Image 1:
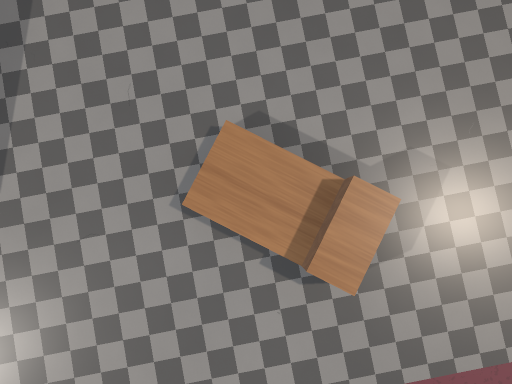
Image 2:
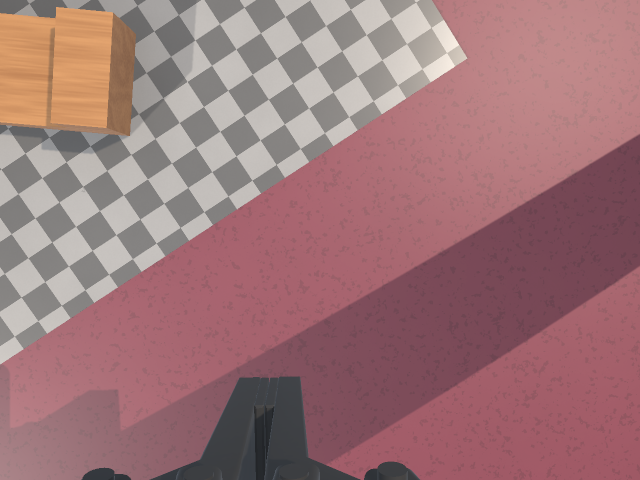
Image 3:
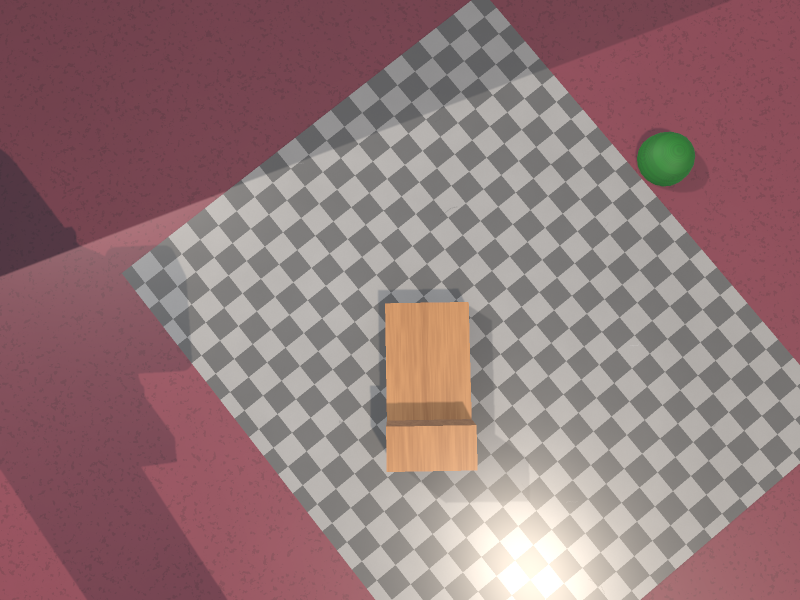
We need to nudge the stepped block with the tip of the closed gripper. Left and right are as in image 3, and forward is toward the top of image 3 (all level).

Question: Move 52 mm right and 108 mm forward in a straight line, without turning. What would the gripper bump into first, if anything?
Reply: Nothing
